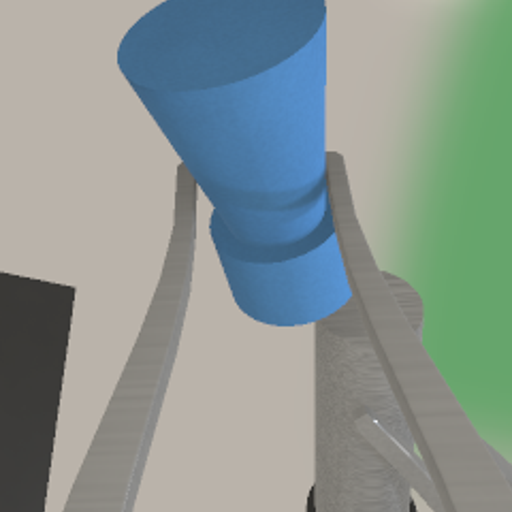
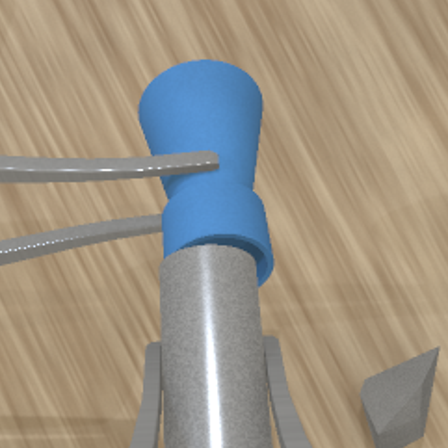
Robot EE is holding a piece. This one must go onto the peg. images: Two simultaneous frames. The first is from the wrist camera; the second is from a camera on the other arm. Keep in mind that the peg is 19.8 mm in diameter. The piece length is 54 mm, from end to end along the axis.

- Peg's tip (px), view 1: [368, 305]
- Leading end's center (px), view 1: [295, 275]
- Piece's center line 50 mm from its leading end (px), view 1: [226, 50]
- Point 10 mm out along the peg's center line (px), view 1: [369, 263]
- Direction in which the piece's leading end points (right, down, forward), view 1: [0.29, 0.82, 0.49]
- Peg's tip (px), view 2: [207, 267]
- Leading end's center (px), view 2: [219, 269]
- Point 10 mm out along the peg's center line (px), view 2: [204, 225]
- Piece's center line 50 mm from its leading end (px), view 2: [201, 122]
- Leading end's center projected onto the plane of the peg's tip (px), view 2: [221, 293]
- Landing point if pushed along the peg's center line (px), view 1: [296, 299]

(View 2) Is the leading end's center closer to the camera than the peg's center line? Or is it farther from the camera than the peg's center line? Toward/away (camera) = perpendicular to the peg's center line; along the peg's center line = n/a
Farther

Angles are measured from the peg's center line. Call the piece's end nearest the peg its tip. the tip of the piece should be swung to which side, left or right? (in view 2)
left

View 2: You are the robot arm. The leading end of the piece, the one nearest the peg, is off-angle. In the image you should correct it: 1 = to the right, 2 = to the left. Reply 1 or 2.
2

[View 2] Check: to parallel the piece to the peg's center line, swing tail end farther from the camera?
No
